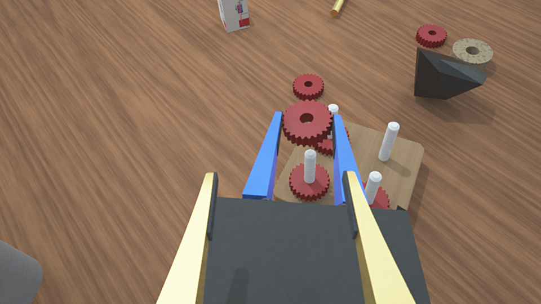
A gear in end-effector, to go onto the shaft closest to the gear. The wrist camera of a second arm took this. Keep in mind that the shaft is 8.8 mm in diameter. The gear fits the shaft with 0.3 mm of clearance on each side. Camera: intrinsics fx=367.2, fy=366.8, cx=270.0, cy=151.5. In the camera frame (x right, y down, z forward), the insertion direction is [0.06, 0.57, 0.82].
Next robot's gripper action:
Swing the gear's tail end 6° right, pivoting on its bottom. Shift the gear 3 mm right. Then push it straight on.

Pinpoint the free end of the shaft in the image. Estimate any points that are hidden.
[310, 152]

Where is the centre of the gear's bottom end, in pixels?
[307, 127]

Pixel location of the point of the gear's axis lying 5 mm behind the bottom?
[307, 122]

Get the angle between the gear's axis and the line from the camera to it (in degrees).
39°

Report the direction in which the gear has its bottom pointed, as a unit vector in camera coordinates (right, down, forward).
[0.16, 0.57, 0.80]

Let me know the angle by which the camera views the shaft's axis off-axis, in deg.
35°

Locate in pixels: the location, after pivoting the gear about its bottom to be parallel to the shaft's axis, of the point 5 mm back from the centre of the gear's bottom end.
[307, 122]

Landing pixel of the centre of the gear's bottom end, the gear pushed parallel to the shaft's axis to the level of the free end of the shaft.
[306, 152]
